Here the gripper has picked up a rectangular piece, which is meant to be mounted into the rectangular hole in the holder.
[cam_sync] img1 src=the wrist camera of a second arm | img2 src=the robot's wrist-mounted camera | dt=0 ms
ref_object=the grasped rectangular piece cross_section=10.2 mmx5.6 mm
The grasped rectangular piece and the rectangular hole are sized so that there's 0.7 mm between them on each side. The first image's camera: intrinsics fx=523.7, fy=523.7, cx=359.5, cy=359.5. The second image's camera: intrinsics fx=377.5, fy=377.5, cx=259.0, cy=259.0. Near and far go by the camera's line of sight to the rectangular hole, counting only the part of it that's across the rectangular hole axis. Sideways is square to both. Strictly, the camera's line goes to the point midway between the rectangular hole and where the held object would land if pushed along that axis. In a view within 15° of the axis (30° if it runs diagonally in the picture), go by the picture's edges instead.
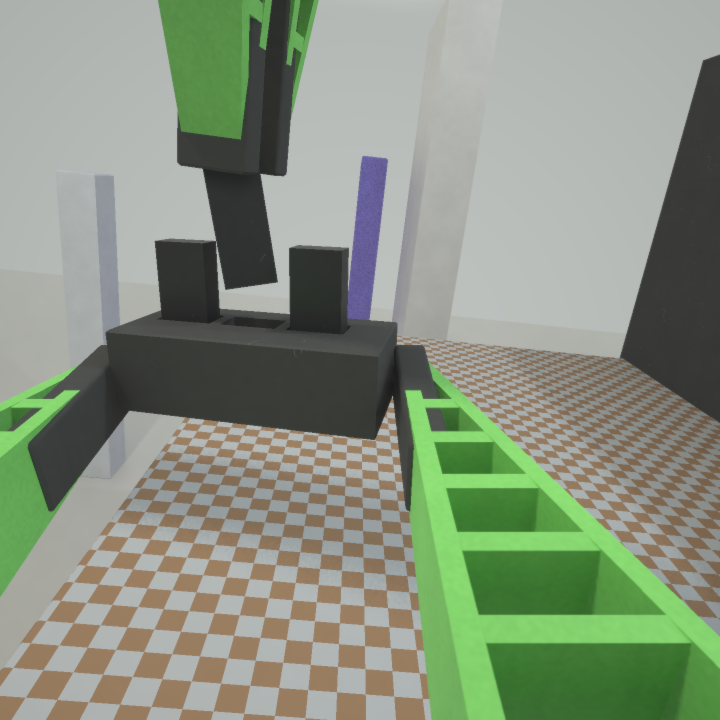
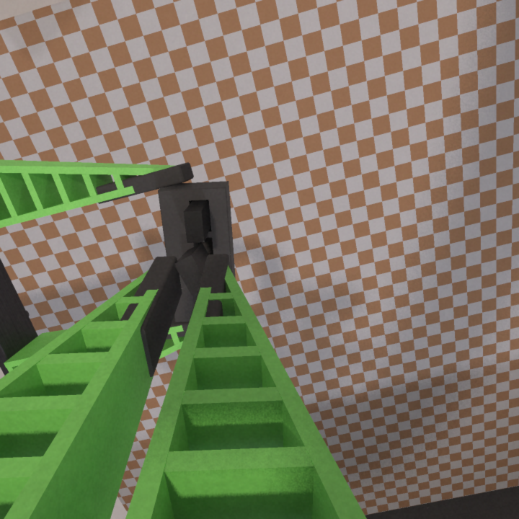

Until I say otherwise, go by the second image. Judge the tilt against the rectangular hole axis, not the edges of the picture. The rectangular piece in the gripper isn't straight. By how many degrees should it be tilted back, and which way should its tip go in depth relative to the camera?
9°, tip toward the camera
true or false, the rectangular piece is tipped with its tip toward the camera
false
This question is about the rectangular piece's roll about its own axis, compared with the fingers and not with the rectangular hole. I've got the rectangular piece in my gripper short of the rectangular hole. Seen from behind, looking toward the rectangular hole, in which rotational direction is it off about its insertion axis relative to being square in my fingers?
Counter-clockwise
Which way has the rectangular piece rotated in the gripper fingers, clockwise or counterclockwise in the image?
Counterclockwise
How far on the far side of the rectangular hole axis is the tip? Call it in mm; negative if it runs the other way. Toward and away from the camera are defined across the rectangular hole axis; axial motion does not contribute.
-0.4
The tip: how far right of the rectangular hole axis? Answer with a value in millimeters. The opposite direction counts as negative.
0.2
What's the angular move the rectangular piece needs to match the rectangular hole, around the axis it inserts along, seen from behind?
25 degrees clockwise
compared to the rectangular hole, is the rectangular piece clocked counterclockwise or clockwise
counterclockwise
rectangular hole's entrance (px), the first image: x=253, y=322
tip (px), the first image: x=251, y=284
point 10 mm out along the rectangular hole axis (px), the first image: x=251, y=273
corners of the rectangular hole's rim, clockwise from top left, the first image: x=219, y=324, x=234, y=316, x=286, y=320, x=274, y=328
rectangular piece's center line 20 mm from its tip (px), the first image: x=233, y=179
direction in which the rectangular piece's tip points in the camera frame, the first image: [0.12, 0.96, 0.26]
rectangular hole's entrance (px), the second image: x=203, y=253
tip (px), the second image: x=202, y=258
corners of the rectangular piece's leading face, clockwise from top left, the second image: x=187, y=249, x=202, y=242, x=216, y=267, x=202, y=275
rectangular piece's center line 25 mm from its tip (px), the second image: x=192, y=274
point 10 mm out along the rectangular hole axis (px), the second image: x=200, y=262
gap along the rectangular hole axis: 7.6 mm
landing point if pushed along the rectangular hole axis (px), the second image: x=204, y=252
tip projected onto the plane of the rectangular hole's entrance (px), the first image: x=252, y=322
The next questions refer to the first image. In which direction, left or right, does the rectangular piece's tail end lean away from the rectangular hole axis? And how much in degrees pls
left, 8°
